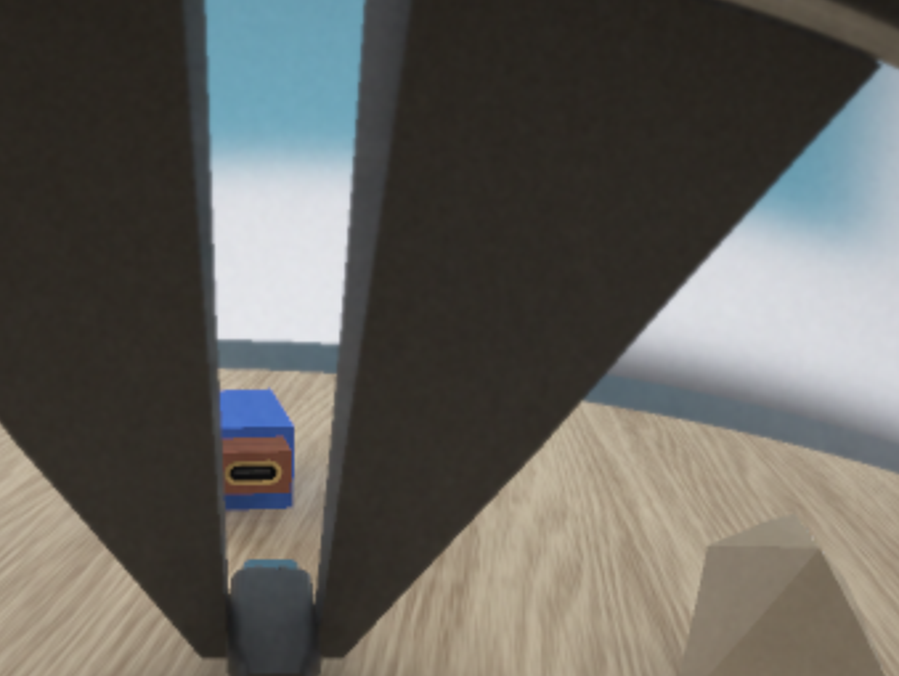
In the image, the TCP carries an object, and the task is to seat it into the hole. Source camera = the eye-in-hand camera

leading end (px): (270, 566)
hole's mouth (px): (253, 473)
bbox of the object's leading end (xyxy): [243, 558, 298, 574]
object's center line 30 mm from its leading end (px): (273, 661)
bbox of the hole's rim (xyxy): [229, 464, 276, 481]
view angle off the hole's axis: 18°
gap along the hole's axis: 36.7 mm
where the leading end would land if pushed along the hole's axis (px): (246, 491)
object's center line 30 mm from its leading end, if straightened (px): (300, 661)

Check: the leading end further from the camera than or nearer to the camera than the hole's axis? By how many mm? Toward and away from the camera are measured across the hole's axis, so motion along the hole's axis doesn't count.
further, 3.2 mm

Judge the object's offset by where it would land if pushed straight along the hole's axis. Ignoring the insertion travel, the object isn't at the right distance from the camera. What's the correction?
Bring it closer to the camera.

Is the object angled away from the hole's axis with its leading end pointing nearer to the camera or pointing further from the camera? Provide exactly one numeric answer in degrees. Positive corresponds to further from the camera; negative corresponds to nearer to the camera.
+2

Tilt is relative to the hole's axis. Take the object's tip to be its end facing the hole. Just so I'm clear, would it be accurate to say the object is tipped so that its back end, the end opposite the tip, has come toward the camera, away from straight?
Yes
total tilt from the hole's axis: 6°
